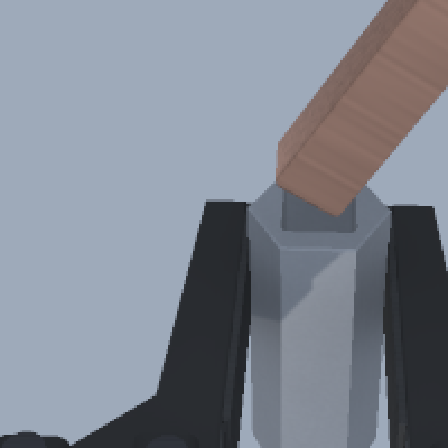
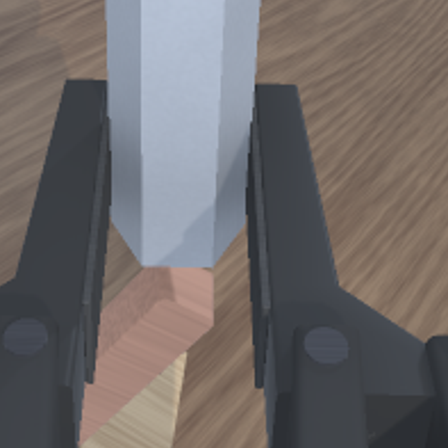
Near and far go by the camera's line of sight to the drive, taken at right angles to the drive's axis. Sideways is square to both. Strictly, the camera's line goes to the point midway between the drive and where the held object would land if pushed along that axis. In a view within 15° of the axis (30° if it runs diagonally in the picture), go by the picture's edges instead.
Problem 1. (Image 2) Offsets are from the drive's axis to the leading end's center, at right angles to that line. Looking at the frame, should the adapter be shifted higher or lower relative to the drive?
Lower
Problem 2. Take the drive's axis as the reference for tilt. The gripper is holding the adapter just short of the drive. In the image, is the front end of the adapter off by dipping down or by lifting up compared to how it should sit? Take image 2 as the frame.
down
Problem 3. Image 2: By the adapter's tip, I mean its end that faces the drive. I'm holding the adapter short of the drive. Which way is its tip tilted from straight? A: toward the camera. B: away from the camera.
B
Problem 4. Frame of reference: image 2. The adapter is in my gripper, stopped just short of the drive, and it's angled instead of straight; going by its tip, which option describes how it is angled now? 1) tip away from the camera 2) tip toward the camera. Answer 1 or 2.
1
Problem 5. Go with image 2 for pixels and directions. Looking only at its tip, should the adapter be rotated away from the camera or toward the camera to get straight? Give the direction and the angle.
Toward the camera, 17°
